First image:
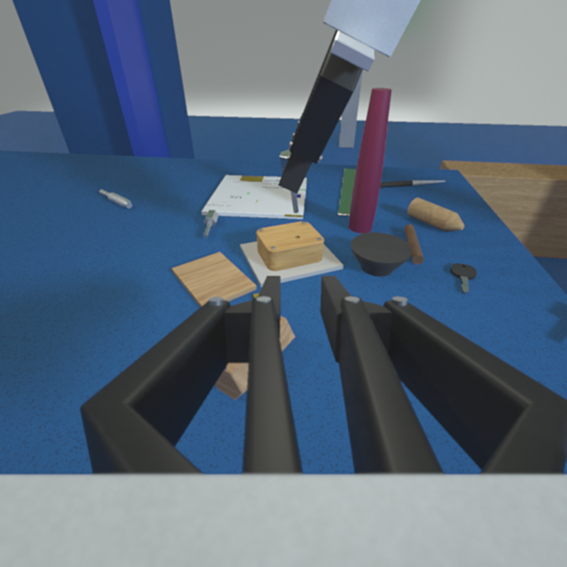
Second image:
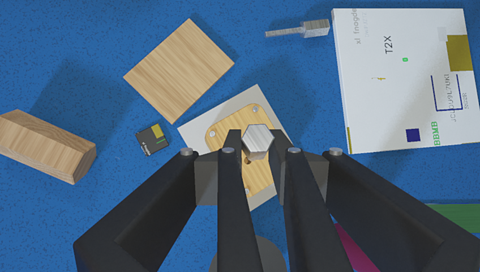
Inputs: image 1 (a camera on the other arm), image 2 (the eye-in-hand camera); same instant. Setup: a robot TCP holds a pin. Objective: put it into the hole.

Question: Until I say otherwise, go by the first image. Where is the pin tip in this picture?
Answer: [296, 211]

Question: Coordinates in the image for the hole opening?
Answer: [297, 236]

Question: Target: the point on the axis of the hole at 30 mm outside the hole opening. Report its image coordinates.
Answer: [298, 207]

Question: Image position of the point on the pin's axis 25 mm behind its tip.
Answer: [292, 186]

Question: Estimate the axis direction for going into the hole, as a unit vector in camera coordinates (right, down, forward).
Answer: [0.00, 0.80, 0.60]

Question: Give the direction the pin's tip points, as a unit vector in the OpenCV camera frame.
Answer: [0.15, 0.70, 0.70]

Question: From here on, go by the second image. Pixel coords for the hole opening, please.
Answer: [247, 160]

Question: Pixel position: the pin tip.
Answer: [252, 157]

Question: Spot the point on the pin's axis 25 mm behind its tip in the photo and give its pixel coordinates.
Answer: [254, 150]

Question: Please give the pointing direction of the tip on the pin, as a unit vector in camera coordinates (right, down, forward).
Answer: [0.00, 0.22, 0.97]

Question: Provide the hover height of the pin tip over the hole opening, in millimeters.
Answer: 26.8

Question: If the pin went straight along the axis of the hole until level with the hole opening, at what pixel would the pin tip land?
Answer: [244, 158]

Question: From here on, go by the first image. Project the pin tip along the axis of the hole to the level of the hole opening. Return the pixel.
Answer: [295, 237]

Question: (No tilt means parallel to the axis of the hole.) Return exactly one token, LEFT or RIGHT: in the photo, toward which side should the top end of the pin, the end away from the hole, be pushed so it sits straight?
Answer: RIGHT

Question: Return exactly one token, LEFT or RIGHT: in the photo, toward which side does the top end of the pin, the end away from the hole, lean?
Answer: LEFT

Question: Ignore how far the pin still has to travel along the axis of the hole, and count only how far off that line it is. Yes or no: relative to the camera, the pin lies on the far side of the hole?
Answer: No

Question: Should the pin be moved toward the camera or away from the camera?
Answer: away from the camera

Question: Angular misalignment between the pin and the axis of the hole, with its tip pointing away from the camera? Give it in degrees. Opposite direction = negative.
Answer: 8

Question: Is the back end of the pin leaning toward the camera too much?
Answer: Yes

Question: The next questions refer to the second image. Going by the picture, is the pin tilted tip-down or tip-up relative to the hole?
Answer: tip-down
